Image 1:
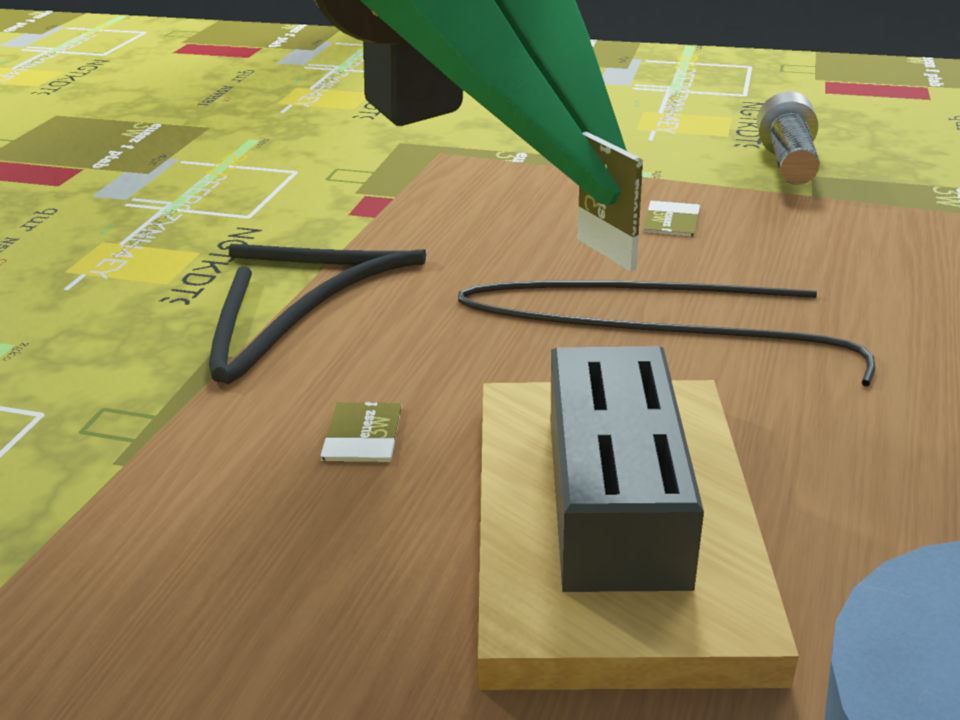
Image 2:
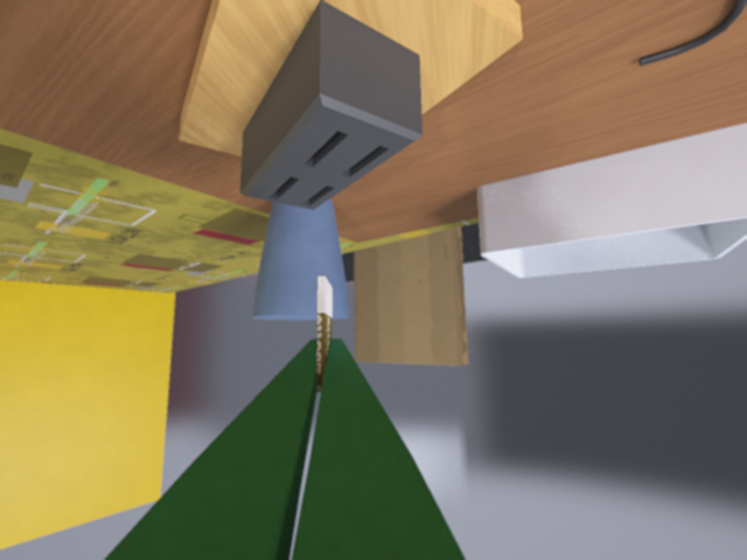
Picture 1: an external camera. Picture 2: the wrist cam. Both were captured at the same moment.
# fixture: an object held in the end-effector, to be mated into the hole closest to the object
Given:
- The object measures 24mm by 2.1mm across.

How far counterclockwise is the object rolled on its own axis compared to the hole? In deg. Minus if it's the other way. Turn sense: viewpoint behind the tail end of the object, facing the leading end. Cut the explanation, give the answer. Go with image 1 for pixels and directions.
33
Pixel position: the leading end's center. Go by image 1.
[606, 254]
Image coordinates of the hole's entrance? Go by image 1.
[597, 385]
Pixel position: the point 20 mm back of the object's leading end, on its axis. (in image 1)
[609, 188]
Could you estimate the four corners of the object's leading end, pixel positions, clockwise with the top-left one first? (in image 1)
[577, 239], [583, 237], [636, 270], [630, 272]
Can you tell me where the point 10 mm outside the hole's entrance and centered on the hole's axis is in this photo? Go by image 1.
[598, 357]
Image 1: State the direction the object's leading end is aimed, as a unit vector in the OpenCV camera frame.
[0.03, 0.84, 0.55]
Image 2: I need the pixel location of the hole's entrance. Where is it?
[324, 150]
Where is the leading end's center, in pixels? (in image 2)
[325, 282]
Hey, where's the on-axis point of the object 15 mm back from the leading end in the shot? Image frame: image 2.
[325, 330]
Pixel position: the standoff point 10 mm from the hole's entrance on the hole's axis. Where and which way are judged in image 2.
[323, 179]
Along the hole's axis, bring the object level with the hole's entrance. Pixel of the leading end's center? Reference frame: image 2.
[326, 151]
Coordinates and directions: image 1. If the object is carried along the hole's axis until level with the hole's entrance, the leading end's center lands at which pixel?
[600, 385]
